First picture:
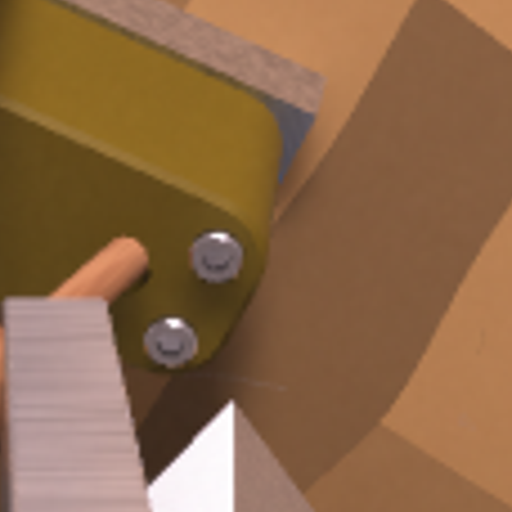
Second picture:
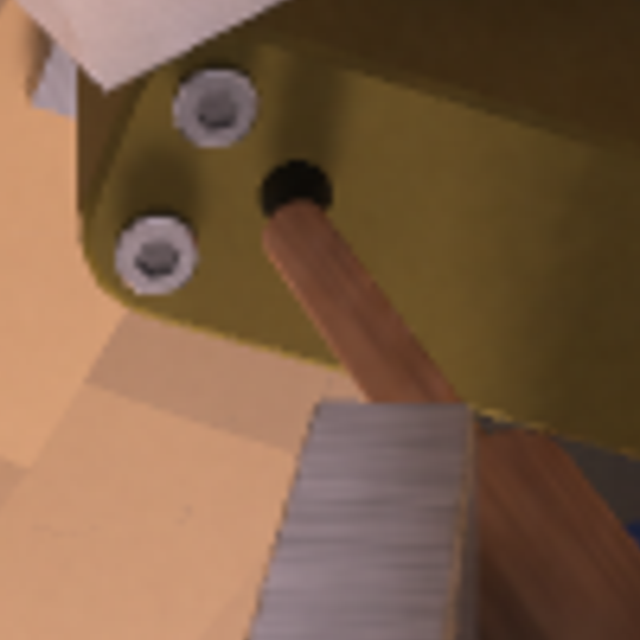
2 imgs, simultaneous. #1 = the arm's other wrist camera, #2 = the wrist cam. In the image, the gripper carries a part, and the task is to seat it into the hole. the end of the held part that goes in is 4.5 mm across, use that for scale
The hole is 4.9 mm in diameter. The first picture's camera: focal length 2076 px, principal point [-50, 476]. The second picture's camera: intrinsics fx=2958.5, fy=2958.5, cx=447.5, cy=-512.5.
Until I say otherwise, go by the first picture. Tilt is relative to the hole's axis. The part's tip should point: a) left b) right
a
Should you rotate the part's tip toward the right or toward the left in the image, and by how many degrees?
Toward the left, 16°
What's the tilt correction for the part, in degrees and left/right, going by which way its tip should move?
16° left
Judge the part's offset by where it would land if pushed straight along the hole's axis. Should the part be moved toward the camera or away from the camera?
away from the camera
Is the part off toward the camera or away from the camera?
toward the camera
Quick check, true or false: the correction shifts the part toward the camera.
False
